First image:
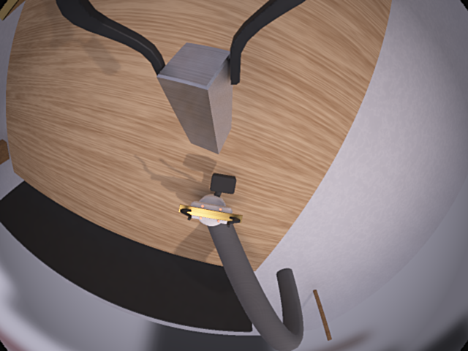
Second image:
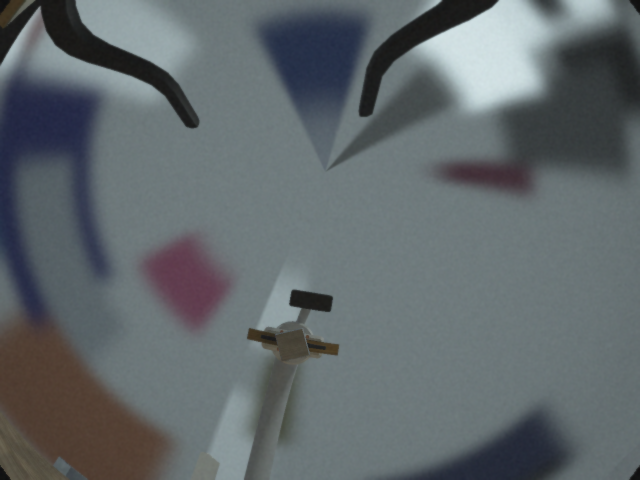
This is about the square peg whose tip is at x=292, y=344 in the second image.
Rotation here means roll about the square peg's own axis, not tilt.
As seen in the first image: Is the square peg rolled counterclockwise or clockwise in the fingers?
Clockwise
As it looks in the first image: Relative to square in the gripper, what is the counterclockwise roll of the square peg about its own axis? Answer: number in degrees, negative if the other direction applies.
-24.0
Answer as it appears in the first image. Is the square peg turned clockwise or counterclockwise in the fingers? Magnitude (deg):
Clockwise, 24.0 degrees
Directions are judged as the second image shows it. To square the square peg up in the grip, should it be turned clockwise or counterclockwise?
Clockwise
